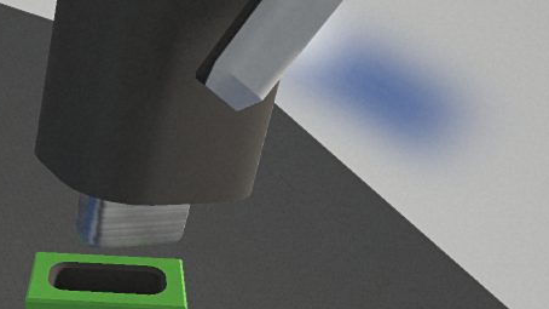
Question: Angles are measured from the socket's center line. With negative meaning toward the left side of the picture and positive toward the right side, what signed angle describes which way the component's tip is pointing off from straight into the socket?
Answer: -6°

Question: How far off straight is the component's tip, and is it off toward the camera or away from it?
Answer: 6°, toward the camera

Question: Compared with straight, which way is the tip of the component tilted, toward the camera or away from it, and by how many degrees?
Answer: Toward the camera, 6°

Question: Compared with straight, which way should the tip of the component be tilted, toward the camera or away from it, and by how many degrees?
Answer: Away from the camera, 6°

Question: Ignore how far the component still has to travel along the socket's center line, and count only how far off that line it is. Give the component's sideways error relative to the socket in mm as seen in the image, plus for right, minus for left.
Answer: +3 mm

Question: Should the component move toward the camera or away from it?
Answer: toward

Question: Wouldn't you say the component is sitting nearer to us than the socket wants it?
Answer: No

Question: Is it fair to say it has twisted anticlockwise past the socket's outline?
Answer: Yes

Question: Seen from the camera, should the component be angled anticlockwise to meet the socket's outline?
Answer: No
